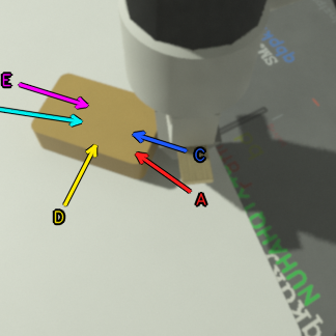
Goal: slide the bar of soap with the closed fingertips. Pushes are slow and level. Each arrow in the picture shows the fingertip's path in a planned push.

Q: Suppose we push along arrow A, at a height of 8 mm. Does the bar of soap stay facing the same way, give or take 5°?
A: Yes.
